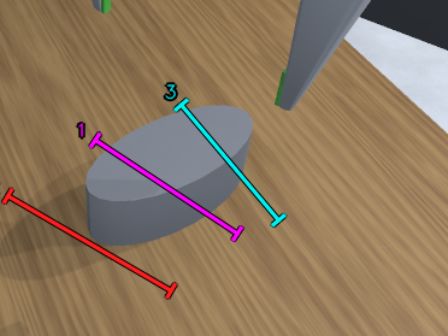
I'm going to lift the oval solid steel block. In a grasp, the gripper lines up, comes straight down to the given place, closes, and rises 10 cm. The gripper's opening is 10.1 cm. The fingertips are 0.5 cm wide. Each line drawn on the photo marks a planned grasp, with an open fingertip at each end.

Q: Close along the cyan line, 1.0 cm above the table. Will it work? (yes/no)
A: no
